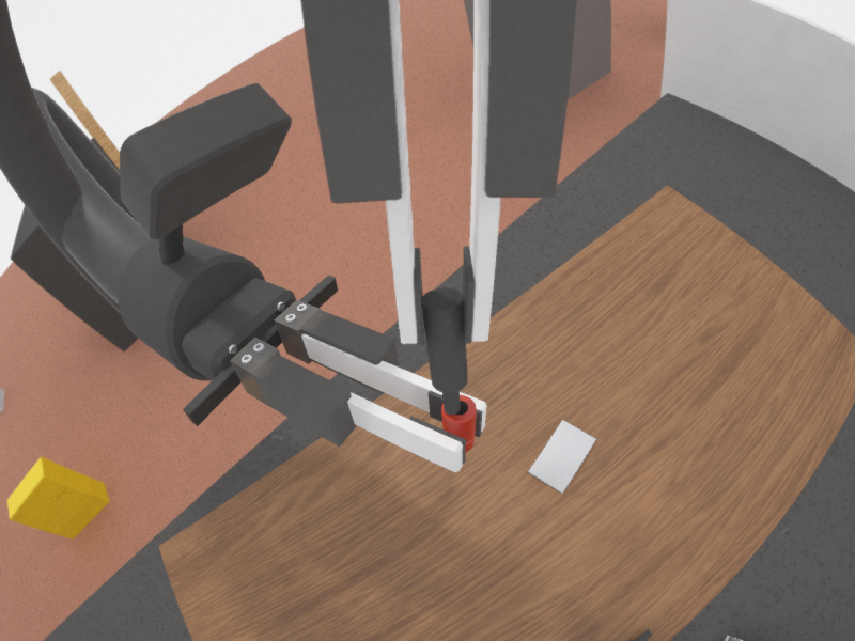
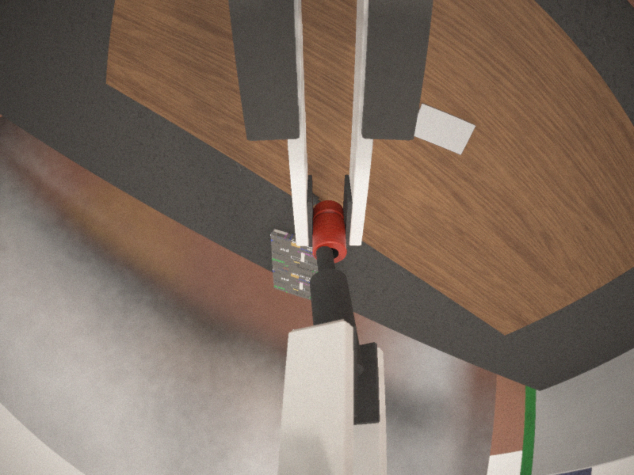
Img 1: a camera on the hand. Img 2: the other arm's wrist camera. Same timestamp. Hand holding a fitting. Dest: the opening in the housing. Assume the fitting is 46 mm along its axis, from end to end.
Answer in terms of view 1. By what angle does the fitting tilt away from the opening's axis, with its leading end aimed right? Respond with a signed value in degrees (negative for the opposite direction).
2.9

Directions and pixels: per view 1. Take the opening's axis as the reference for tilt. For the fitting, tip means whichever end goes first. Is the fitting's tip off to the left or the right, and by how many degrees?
The right, 2.9°

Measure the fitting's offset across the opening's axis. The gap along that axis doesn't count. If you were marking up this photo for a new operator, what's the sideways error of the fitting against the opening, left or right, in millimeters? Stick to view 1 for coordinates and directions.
Left, 2 mm

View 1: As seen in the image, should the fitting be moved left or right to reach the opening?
Right

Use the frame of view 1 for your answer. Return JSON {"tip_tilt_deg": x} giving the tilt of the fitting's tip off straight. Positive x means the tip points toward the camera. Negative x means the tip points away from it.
{"tip_tilt_deg": 7.0}

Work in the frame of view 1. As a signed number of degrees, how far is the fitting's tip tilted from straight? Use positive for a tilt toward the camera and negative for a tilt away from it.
+7.0°
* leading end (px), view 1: [452, 409]
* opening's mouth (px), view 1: [459, 407]
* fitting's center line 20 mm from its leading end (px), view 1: [448, 366]
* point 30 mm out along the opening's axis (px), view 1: [459, 348]
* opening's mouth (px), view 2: [329, 253]
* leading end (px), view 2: [324, 251]
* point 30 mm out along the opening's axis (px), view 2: [331, 330]
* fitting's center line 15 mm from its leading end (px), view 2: [328, 284]
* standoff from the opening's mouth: 1 mm
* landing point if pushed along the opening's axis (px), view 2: [324, 250]
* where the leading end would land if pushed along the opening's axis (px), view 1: [452, 409]

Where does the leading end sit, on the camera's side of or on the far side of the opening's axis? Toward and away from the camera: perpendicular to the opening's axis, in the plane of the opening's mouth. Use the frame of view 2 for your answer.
camera's side

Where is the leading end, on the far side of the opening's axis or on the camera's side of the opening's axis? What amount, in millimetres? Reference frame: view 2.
2 mm to the camera's side

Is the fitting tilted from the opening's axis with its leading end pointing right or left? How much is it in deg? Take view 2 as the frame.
4.9° left

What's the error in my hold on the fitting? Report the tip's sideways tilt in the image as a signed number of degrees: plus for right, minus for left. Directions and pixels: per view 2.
-4.9°

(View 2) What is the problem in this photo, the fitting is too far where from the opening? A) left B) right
A

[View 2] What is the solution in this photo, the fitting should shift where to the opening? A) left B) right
B
